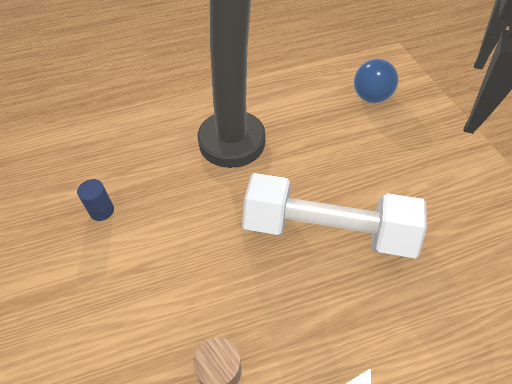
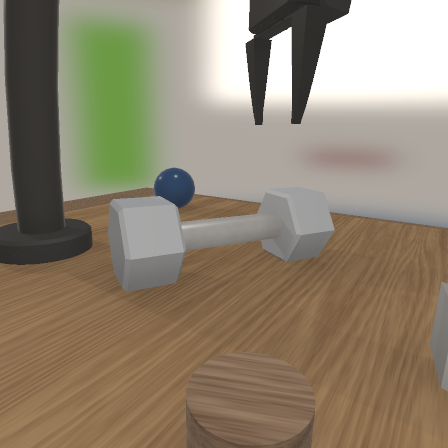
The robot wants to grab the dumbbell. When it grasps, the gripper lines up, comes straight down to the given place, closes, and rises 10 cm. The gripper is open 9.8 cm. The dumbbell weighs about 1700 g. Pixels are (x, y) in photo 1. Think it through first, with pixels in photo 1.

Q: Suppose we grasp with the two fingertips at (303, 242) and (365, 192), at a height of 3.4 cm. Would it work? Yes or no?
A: Way in: clear.
The fingers overlap it by 0.9 cm from their tips.
They meet a corner or a slope.
That's too steep for friction to hold.
Answer: No
